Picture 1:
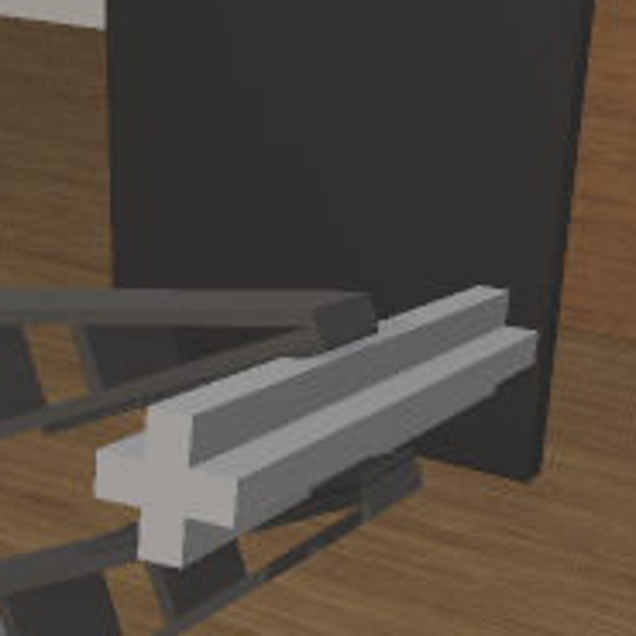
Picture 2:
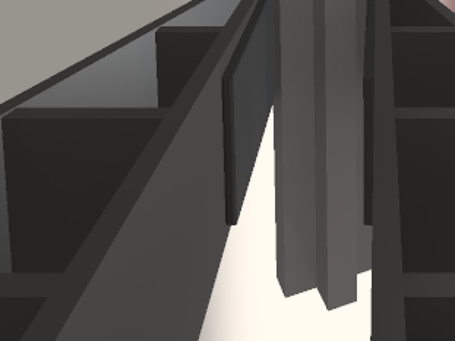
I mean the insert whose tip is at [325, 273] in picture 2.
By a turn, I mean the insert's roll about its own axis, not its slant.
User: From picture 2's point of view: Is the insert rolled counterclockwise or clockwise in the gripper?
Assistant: Counterclockwise

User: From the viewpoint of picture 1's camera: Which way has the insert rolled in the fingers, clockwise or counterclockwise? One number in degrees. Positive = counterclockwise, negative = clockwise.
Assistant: -24
